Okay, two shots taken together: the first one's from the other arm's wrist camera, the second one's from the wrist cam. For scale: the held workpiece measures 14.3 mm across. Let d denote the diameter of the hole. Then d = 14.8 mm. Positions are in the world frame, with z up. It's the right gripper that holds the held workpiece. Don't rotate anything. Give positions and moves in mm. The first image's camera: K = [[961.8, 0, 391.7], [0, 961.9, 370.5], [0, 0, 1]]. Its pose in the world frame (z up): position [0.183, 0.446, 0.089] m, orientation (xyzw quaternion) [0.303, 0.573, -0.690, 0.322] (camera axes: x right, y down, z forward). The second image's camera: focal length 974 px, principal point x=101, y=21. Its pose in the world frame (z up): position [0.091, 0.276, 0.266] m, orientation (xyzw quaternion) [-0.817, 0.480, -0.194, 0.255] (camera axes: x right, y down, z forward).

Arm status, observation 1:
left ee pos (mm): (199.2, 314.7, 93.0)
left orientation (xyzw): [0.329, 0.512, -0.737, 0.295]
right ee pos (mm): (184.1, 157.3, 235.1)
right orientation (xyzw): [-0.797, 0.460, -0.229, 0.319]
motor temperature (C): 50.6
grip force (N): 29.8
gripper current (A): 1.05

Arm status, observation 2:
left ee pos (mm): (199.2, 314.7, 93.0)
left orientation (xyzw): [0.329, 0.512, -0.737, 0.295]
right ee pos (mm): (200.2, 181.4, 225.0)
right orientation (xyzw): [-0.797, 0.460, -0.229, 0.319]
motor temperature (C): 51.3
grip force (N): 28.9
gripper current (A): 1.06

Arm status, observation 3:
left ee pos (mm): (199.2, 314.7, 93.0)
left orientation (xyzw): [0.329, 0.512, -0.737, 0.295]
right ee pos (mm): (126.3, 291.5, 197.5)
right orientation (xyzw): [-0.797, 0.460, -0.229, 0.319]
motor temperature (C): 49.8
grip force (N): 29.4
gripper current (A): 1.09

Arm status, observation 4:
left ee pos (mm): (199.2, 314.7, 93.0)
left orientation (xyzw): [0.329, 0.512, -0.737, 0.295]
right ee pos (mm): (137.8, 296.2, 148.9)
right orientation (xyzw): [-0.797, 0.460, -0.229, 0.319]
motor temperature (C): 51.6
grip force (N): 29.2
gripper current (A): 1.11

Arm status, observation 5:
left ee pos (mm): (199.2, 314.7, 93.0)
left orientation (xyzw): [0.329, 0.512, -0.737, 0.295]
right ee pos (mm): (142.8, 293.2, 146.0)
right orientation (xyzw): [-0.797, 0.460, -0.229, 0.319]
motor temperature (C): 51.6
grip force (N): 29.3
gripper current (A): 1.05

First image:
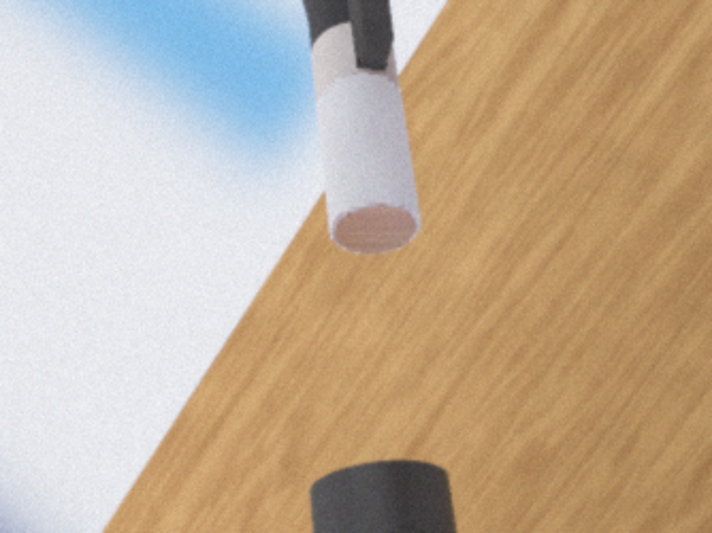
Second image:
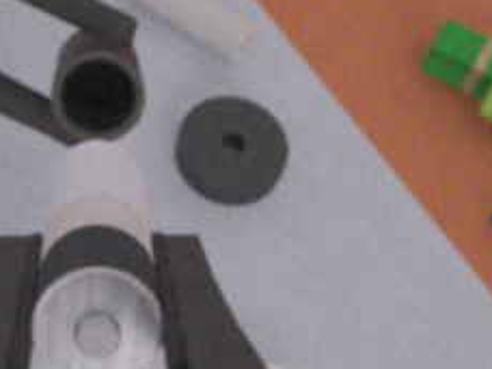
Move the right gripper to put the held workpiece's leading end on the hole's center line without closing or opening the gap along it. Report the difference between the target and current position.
(2.5, 1.2, 2.9)
